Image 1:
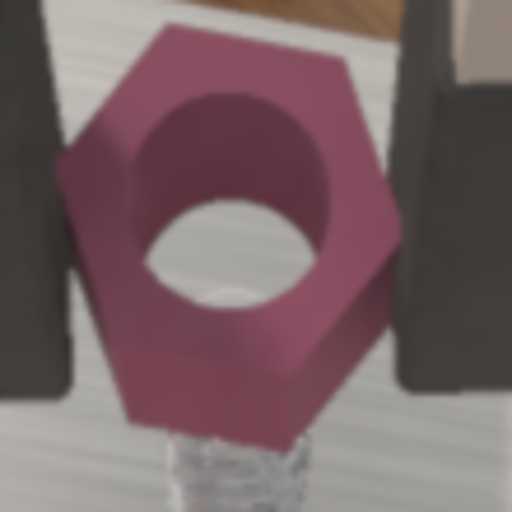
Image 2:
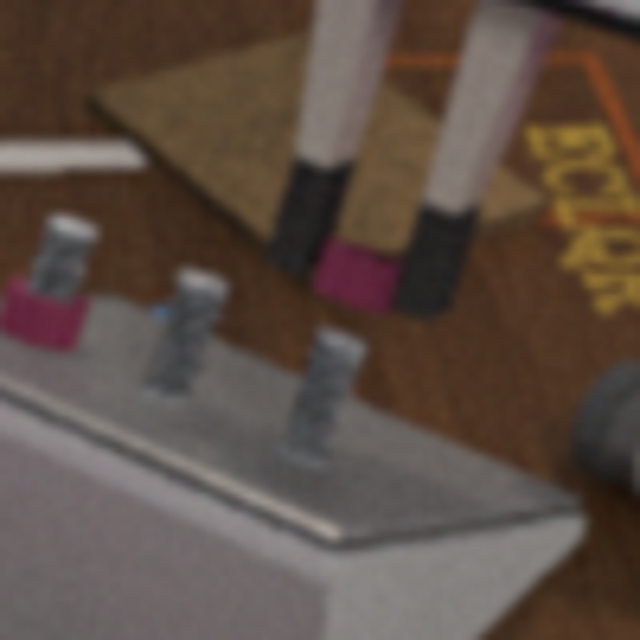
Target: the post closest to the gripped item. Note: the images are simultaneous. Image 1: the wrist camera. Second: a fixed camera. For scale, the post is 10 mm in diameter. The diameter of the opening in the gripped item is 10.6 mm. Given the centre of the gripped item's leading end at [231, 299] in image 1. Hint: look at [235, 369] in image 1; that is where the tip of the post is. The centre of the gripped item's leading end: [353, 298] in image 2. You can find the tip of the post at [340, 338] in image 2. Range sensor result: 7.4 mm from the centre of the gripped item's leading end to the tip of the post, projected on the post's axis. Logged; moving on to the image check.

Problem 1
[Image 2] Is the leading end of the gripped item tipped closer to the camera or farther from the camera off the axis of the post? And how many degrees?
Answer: 0°
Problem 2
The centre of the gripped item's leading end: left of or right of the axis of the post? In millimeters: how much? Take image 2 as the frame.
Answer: 0 mm
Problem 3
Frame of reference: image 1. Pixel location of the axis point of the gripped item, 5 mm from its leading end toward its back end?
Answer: [230, 243]
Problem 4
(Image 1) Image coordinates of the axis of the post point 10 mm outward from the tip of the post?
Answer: [232, 269]
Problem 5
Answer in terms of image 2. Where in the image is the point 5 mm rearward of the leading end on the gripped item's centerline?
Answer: [362, 271]
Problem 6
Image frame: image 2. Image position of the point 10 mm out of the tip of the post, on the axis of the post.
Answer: [358, 284]
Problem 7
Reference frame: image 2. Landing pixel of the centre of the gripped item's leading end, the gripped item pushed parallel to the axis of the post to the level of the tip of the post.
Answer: [341, 338]
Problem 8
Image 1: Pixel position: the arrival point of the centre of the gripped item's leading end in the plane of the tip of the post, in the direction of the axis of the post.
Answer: [233, 370]
